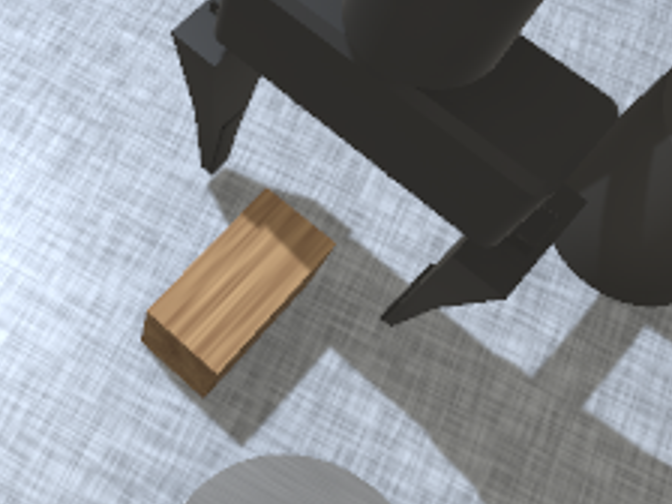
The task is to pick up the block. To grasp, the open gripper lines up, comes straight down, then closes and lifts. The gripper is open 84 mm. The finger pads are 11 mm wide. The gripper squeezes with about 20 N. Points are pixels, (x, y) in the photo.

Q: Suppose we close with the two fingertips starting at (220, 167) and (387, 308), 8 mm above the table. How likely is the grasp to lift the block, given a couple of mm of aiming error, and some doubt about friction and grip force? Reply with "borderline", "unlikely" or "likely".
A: borderline
